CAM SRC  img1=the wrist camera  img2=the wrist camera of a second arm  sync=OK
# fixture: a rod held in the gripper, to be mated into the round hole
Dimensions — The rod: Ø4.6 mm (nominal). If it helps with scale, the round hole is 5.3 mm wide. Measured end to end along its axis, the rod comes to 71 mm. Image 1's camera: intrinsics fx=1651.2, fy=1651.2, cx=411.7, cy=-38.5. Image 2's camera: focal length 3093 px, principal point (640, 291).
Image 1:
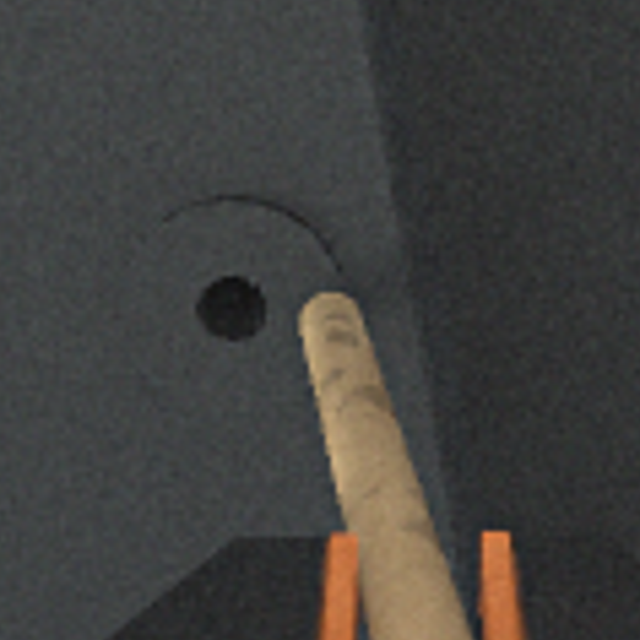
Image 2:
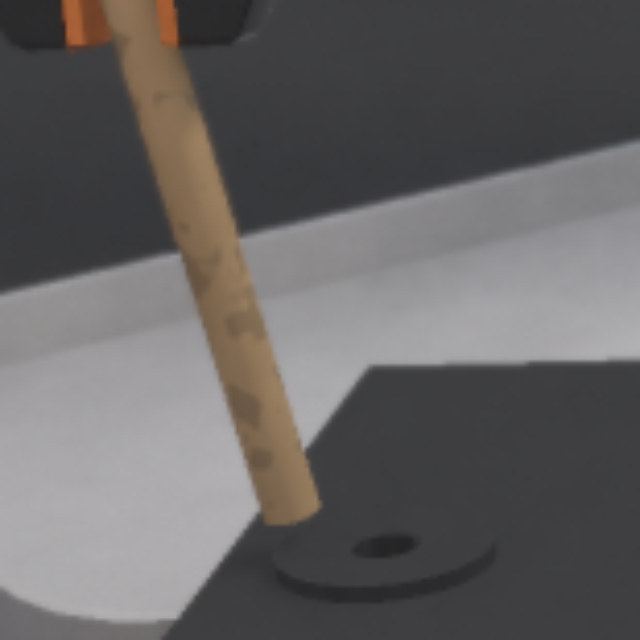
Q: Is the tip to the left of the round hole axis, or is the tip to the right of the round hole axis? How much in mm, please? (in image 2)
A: left, 6.9 mm

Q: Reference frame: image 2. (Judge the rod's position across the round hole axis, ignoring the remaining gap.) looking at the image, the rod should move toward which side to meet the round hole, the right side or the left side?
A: the right side

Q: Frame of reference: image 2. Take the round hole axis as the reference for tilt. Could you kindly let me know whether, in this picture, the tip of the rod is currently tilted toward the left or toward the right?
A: The tip is tilted toward the right.

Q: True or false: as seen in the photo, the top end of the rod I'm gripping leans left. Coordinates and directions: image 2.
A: True

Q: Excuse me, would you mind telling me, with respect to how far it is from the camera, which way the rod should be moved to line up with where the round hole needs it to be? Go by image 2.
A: Nearer the camera
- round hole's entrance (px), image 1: (232, 310)
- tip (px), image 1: (330, 321)
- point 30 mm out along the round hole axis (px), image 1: (171, 508)
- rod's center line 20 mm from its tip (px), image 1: (358, 421)
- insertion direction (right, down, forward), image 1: [0.01, -0.18, 0.98]
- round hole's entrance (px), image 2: (384, 544)
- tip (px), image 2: (292, 513)
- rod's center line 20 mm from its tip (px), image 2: (219, 279)
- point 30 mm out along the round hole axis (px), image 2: (345, 175)
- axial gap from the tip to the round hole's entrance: 2.3 mm
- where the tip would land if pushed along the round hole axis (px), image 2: (295, 540)
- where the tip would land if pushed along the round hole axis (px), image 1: (332, 309)
